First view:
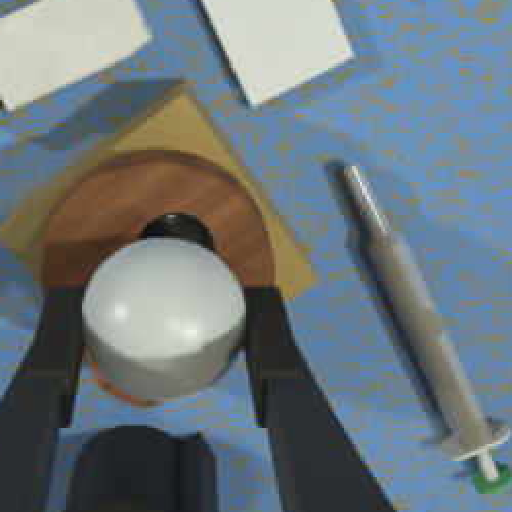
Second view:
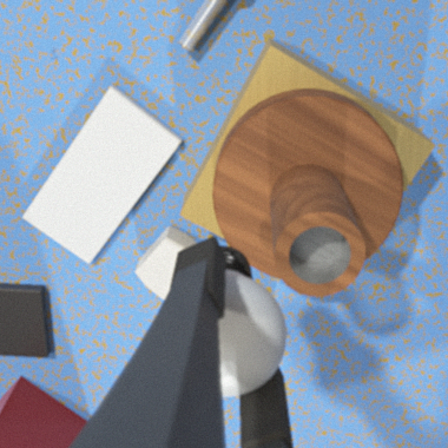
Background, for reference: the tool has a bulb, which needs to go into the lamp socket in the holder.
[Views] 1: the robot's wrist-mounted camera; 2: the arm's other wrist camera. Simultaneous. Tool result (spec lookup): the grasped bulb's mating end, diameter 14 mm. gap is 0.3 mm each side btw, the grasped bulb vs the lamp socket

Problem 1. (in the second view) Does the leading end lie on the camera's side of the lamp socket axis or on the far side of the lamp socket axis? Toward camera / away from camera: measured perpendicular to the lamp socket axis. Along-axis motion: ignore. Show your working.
The second view: leading end at [222, 271], lamp socket at [319, 255]
The first view: leading end at [176, 247], lamp socket at [143, 356]
Let g be the gap along the axis, d the offset away from the second view's camera, and s the offset to the right in the second view
s ≈ -23.0 mm
In the second view it looks -1.9 mm out along the axis: 0.39 g + 0.9 d + 0.17 s = -1.9
In the first view it looks -19.9 mm out along the axis: 0.44 g - 0.21 d + 0.87 s = -19.9
Solving: g = 1.1 mm, d = 1.8 mm
Answer: Far side
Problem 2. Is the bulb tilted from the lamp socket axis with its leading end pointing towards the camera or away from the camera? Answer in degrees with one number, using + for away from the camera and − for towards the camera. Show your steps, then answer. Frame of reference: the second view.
If it were straight, the bulb would be seen about 24° from end-on
It's seen about 25° from end-on
Its tail end leans 25 - 24 = 1° away from the camera, so its leading end points towards the camera
Answer: -1
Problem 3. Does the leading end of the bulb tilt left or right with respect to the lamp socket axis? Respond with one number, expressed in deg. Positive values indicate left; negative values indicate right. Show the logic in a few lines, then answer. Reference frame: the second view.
Leading end at [222, 271]
30 mm back along its center line: [225, 336]
If it were straight, that would be at [216, 332]
The difference has a component of 8.5 px right
At about 5.07 px/mm, that's 8.5 / 5.07 = 1.7 mm
Its tail end leans asin(1.7 / 30) = 3° that way, so its leading end points left
Answer: 3
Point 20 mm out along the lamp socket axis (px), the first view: [138, 409]
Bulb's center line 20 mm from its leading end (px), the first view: [168, 293]
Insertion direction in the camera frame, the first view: [0.02, -0.40, 0.92]
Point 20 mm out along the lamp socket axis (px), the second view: [328, 292]
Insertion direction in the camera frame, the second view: [0.03, -0.47, 0.88]
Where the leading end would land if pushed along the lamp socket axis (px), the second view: [222, 269]
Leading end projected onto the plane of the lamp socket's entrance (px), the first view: [176, 245]
